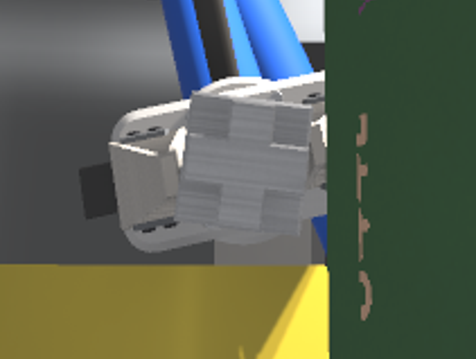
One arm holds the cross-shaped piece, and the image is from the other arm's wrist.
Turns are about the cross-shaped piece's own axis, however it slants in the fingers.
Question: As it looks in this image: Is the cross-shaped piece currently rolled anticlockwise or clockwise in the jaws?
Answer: Clockwise
